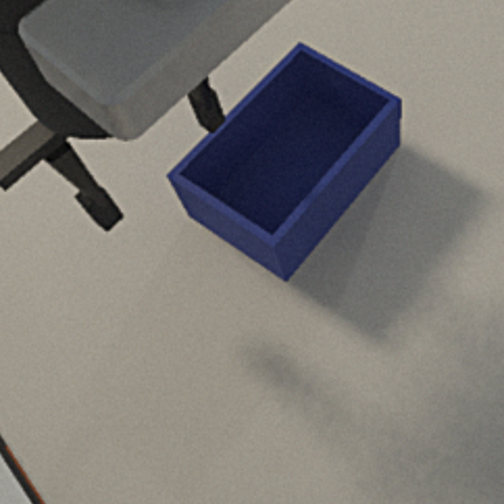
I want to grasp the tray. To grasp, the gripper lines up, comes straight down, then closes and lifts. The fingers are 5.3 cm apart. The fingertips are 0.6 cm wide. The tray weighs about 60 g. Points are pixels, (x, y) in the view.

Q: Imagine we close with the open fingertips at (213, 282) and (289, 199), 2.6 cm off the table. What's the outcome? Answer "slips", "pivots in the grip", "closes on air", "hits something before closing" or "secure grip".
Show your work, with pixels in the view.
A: Way in: clear.
The fingers overlap it by 1.6 cm from their tips.
Width at the pads: 0.3 cm
Once gripped, the pads press on it head-on.
Weight: about 60 g
Center of mass: (294, 163), 5.0 cm horizontally from the middle of where it's gripped
The pads can hold that.
Answer: secure grip
